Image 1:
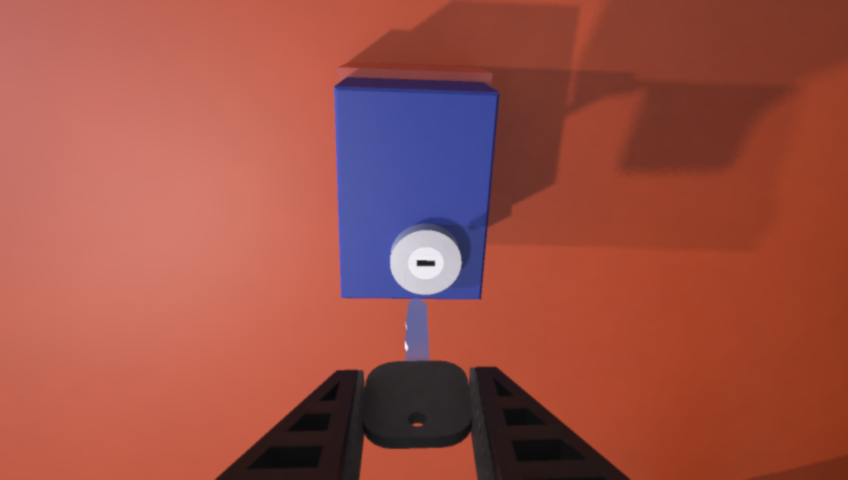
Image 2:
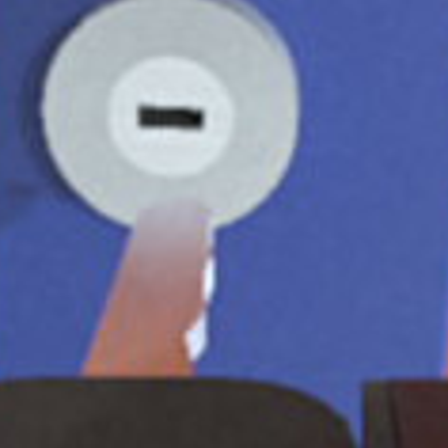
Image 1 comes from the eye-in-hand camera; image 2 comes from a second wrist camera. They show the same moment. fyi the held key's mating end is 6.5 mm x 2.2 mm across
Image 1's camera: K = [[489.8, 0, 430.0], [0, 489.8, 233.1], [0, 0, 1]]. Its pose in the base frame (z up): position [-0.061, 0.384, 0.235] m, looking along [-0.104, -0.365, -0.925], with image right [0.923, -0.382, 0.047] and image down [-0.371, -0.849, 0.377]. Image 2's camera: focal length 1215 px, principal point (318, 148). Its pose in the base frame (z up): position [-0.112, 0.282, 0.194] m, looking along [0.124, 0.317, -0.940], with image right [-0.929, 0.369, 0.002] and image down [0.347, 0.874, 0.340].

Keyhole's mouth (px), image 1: (425, 263)
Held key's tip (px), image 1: (415, 301)
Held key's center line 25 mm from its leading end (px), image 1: (416, 353)
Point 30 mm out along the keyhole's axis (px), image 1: (429, 307)
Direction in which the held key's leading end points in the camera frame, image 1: [-0.03, -0.41, 0.91]
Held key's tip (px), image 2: (185, 210)
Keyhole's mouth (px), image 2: (170, 117)
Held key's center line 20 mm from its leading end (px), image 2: (157, 321)
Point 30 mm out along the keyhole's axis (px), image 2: (126, 242)
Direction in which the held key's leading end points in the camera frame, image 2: [-0.01, -0.31, 0.95]
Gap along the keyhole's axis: 25 mm
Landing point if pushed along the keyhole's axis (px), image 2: (211, 111)
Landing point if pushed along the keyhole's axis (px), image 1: (414, 265)

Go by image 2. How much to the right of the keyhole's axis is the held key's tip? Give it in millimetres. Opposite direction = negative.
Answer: 4

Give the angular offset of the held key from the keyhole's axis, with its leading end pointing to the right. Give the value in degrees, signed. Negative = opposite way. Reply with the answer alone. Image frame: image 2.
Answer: 0

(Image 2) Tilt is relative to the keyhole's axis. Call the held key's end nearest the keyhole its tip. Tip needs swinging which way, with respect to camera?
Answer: Toward the camera.

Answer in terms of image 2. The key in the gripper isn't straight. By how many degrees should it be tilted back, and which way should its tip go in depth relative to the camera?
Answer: 2°, tip toward the camera

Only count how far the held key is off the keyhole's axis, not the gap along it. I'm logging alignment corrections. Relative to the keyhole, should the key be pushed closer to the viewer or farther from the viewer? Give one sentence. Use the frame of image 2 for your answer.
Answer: It should be pushed farther from the viewer.

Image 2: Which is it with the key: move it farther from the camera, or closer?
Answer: Move it farther from the camera, 2 mm.
